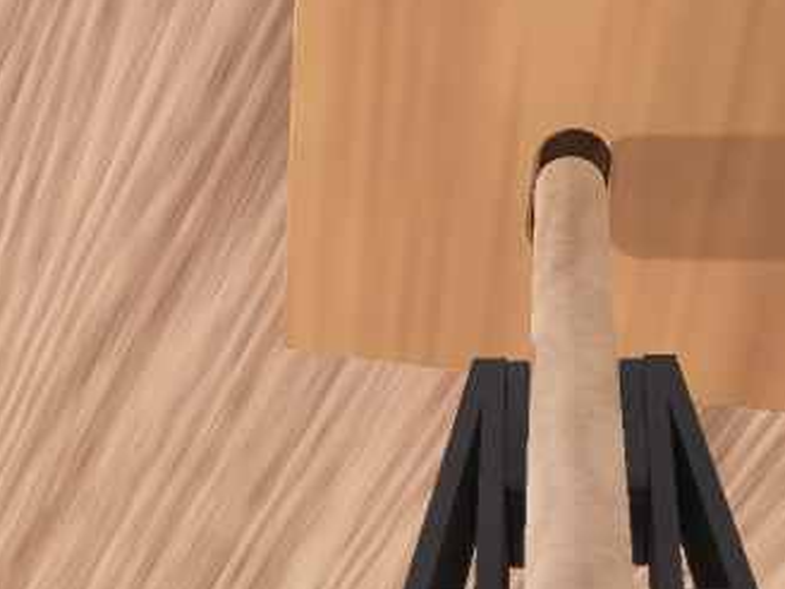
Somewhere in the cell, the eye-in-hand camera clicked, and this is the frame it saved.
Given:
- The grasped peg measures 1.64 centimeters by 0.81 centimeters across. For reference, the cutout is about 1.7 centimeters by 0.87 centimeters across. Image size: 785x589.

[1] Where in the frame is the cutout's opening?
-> (570, 196)
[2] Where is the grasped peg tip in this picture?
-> (571, 222)
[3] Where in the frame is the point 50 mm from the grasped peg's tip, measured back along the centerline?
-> (576, 461)
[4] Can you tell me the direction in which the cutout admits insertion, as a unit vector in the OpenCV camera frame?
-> [0.03, -0.55, 0.84]
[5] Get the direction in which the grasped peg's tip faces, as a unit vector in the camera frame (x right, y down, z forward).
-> [0.00, -0.51, 0.86]
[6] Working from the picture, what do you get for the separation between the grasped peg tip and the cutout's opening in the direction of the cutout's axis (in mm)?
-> 7 mm
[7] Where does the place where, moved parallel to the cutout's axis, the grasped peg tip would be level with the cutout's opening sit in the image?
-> (572, 196)
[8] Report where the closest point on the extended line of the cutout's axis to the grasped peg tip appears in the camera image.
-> (569, 221)
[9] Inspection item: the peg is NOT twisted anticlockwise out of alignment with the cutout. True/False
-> False
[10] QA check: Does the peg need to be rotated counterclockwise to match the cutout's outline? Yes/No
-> No
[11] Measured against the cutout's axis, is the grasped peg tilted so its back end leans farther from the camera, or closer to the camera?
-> Closer
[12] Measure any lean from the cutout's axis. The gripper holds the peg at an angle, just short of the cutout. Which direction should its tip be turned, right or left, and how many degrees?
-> Right, 2 degrees
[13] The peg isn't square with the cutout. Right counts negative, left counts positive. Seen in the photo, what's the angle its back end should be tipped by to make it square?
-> 2°
